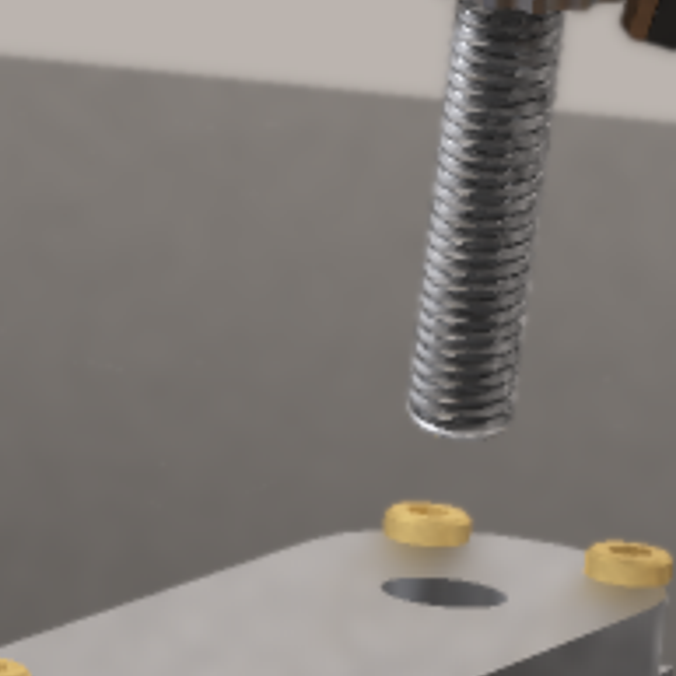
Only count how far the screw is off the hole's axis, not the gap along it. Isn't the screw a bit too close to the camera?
No
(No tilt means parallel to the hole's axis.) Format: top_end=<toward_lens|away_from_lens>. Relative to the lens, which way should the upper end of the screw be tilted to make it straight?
top_end=away_from_lens
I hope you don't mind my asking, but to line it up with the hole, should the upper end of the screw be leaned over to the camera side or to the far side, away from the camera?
Far side
